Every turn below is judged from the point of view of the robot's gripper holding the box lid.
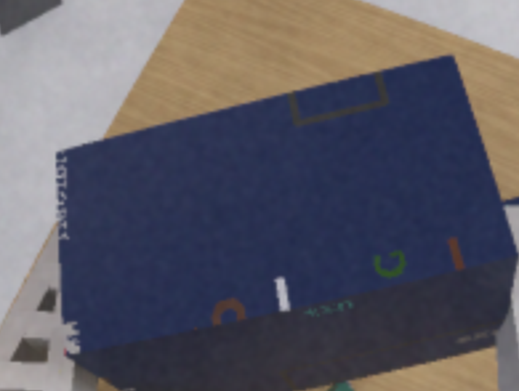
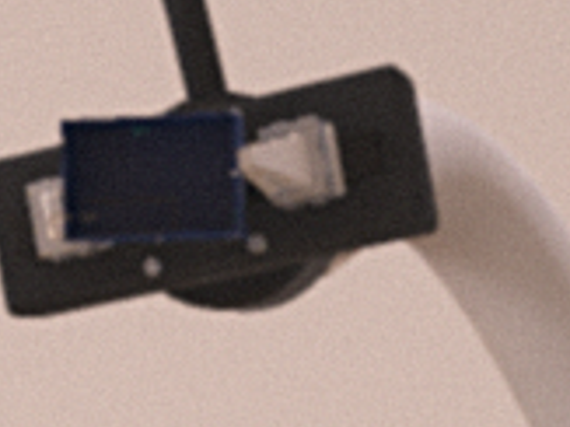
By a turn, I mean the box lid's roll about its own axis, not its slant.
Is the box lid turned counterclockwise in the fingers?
Yes
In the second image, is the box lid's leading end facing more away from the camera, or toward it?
Toward
